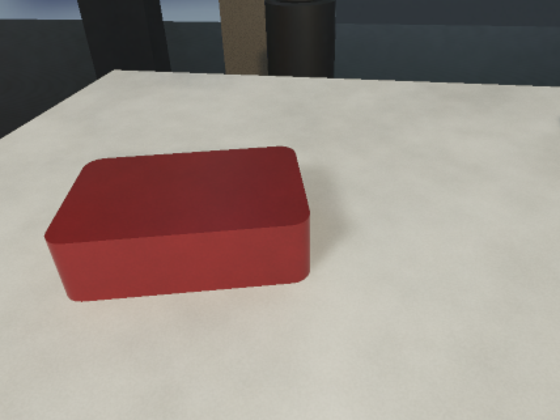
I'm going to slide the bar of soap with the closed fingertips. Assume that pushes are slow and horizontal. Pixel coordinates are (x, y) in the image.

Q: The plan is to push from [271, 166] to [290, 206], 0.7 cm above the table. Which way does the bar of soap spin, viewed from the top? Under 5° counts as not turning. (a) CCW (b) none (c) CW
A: c
